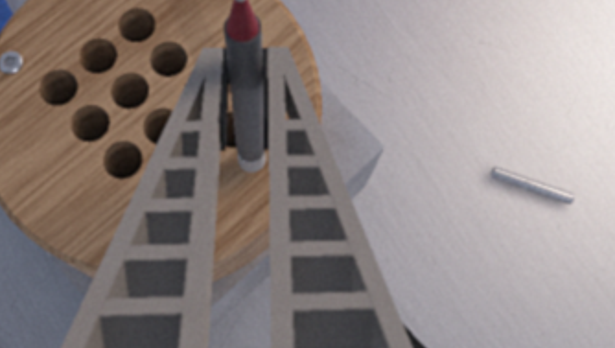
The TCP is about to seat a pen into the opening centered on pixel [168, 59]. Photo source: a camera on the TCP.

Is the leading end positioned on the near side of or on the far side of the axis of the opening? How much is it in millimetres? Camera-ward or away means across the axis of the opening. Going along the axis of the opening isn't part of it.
32.9 mm to the near side
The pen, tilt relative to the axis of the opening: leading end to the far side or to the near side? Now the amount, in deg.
6 degrees to the near side
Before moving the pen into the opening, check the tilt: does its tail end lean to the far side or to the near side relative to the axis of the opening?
Far side
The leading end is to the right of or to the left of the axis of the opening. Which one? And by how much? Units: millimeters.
15.5 mm right
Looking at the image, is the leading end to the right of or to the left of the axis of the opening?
Right
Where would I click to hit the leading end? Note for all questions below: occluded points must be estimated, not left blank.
[252, 160]
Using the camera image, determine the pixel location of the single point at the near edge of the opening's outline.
[172, 76]
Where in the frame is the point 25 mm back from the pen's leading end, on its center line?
[249, 124]
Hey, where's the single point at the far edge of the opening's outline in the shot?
[164, 41]
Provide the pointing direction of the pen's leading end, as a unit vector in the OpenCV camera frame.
[-0.05, 0.42, 0.90]
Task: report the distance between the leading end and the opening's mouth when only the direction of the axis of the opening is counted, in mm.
1.5
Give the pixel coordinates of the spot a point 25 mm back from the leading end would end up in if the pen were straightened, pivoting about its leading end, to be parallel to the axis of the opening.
[249, 135]
